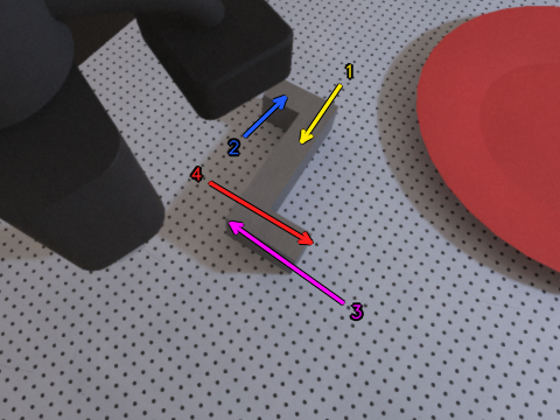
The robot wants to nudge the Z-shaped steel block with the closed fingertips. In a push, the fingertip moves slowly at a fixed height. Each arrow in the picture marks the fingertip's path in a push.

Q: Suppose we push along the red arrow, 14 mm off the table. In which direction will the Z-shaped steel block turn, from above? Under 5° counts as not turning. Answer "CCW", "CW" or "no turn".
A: CCW
